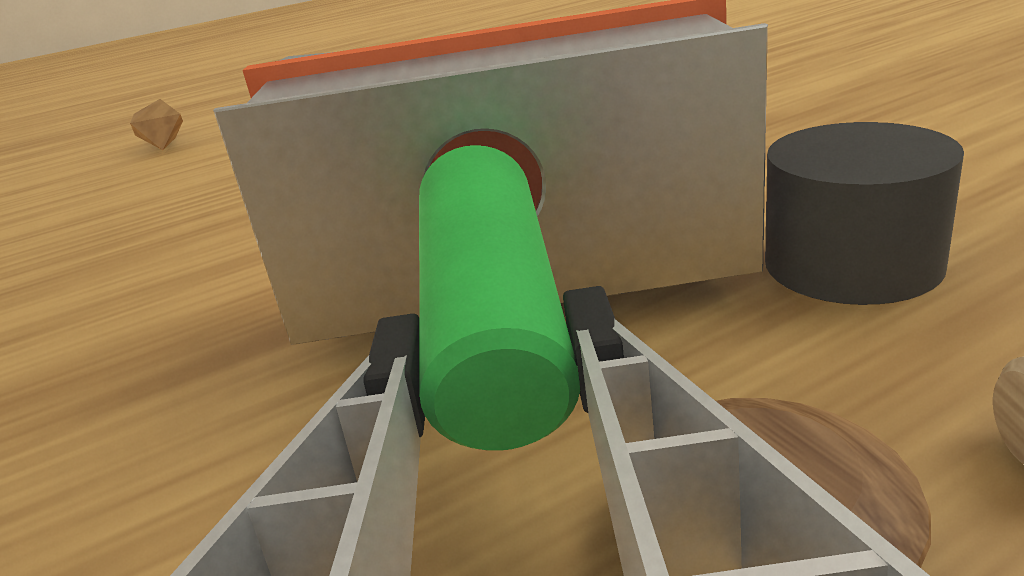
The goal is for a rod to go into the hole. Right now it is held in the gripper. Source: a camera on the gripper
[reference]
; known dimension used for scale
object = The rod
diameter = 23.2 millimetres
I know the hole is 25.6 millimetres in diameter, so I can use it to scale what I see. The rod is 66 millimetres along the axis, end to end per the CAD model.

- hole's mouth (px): (484, 189)
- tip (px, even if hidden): (474, 192)
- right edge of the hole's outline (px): (542, 185)
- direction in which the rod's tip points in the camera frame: [-0.11, -0.55, 0.83]
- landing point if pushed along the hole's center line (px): (473, 186)
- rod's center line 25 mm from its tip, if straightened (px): (477, 241)
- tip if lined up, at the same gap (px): (485, 195)
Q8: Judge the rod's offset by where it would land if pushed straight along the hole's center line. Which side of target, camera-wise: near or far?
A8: Near.
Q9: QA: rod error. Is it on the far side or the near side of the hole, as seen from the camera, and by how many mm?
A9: Near side, 0.7 mm
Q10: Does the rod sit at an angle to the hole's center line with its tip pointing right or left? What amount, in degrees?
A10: 1.8° left
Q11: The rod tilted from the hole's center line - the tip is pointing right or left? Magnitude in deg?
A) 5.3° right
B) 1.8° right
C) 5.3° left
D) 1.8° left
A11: D
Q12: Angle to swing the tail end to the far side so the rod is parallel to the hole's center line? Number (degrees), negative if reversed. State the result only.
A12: -6.0
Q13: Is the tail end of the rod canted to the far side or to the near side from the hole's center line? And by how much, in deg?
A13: 6.0° to the far side
